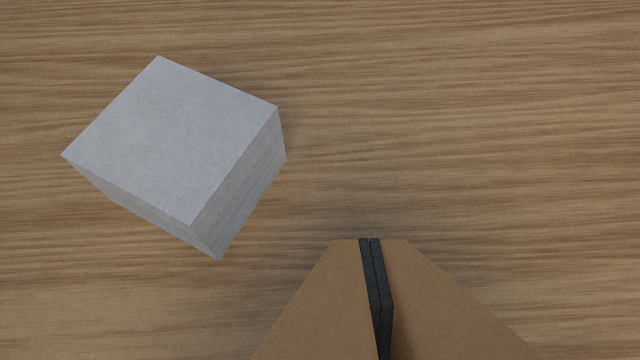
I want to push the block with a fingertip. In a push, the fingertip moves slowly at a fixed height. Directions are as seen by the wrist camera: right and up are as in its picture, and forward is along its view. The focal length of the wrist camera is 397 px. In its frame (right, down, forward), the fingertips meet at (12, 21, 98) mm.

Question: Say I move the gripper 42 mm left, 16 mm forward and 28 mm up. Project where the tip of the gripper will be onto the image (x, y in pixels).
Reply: (213, 157)

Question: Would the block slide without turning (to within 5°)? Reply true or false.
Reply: true

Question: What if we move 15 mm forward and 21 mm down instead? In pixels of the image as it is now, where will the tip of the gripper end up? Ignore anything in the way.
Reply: (361, 328)

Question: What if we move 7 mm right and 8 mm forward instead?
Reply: (388, 259)
